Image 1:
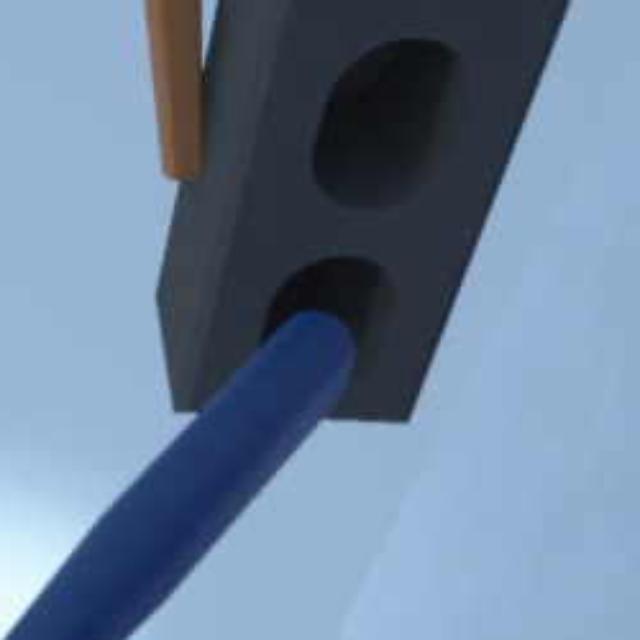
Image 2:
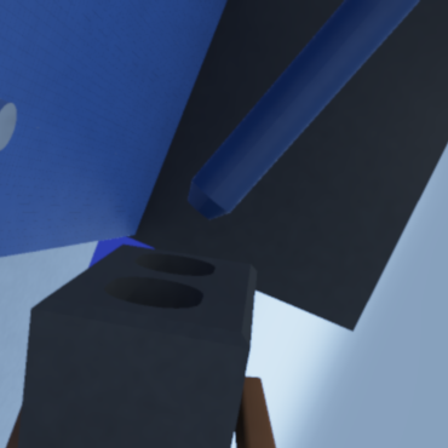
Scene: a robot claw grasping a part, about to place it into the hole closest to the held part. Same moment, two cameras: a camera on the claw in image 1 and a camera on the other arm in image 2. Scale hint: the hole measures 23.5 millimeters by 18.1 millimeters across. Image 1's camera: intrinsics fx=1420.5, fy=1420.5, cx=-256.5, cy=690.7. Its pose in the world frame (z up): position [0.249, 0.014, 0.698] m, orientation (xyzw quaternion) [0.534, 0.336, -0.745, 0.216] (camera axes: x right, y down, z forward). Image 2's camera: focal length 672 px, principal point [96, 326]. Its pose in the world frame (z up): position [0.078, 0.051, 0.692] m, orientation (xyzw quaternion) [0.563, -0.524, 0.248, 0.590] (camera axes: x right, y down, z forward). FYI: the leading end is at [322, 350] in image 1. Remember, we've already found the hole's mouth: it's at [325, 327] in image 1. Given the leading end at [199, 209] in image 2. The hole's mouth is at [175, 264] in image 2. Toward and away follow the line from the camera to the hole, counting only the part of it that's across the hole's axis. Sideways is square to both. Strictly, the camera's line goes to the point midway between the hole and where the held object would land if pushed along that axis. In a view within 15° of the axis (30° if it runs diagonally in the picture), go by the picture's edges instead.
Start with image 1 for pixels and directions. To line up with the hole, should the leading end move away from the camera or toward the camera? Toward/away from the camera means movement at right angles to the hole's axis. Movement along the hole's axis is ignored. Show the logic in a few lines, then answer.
Image 1: leading end at [322, 350], hole at [325, 327]
Image 2: leading end at [199, 209], hole at [175, 264]
Let g be the gap along the axis, d the offset away from image 1's camera, and s the offset to the right in image 1
s ≈ -1.2 mm
In image 1 it looks 2.9 mm out along the axis: 0.57 g + 0.82 d = 2.9
In image 2 it looks 12.5 mm out along the axis: 0.98 g + 0.17 d - 0.07 s = 12.5
Solving: g = 13.7 mm, d = -6.0 mm
Final answer: Away

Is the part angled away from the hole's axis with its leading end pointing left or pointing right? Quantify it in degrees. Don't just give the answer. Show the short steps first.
Leading end at [322, 350]
50 mm back along its center line: [151, 539]
If it were straight, that would be at [392, 590]
The difference has a component of 215.1 px left
At about 8.89 px/mm, that's 215.1 / 8.89 = 24.2 mm
Its back end leans asin(24.2 / 50) = 29° that way, so its leading end points right
Final answer: 29° right
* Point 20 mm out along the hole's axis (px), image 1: [349, 406]
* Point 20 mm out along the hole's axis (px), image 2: [189, 176]
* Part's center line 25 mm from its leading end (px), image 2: [281, 116]
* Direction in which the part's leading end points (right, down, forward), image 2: [-0.62, 0.71, 0.33]
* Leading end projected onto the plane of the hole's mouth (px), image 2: [189, 270]
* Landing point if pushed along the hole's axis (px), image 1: [307, 298]

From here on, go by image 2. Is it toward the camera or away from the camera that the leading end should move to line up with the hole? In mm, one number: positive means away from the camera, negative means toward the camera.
5.0

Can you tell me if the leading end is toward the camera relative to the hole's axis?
Yes

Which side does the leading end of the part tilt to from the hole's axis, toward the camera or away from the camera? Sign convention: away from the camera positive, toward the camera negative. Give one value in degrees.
2

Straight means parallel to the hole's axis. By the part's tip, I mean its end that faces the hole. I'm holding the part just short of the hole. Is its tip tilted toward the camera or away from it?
Away from the camera.

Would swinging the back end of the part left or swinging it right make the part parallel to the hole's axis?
Left
